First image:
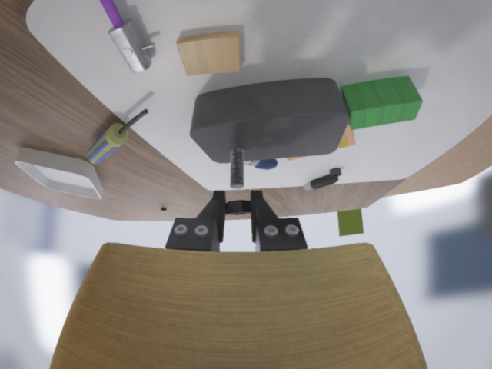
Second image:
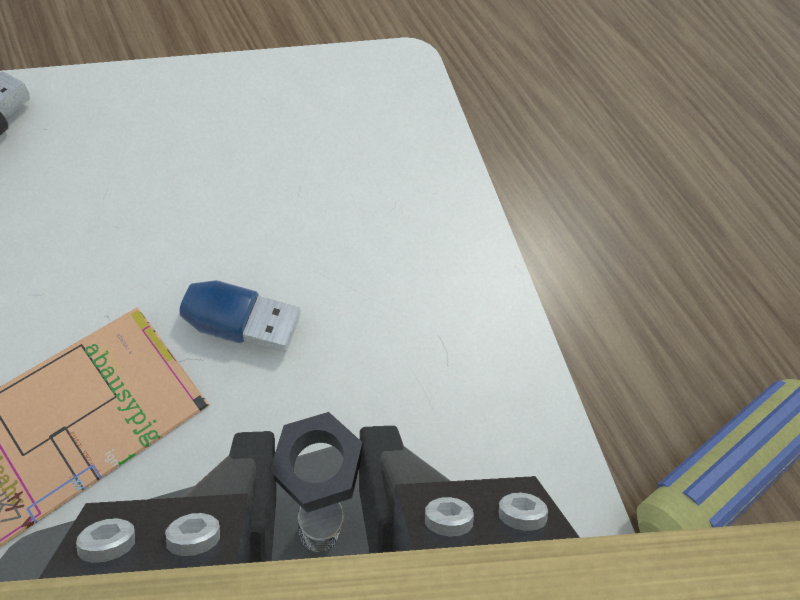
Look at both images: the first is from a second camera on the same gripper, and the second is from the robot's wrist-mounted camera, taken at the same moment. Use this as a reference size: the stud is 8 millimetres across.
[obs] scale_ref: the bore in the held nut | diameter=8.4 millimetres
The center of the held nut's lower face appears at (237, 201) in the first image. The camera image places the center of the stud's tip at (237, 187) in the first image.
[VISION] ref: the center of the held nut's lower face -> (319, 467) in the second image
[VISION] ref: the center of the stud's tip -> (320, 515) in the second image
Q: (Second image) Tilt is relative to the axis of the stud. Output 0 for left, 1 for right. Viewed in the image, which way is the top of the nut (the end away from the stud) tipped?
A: 0
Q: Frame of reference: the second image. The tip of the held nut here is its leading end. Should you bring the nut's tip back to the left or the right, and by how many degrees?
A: The left, 5°
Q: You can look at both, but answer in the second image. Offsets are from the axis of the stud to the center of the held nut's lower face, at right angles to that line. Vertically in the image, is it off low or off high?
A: High
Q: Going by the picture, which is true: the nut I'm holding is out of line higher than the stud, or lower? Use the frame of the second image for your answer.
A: higher
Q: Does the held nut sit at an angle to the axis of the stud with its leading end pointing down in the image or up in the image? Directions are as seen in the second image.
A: down
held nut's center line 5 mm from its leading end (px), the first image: (238, 210)
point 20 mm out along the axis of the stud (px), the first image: (237, 224)
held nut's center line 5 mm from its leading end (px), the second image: (317, 459)
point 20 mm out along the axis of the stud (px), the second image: (322, 494)
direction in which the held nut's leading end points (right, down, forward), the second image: [-0.04, 0.49, 0.87]
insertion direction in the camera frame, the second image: [-0.12, 0.45, 0.89]
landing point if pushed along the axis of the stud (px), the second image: (319, 476)
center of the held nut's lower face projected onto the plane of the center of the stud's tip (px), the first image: (237, 190)
